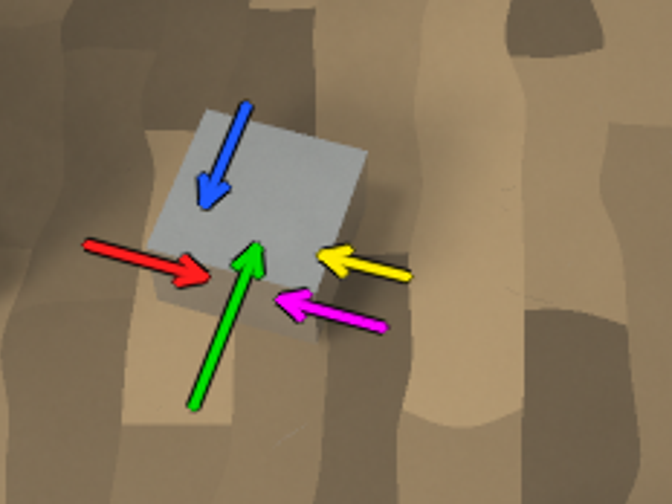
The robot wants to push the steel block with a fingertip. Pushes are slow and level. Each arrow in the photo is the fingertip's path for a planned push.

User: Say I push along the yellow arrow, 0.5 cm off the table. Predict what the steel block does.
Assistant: It slides along with almost no turn.
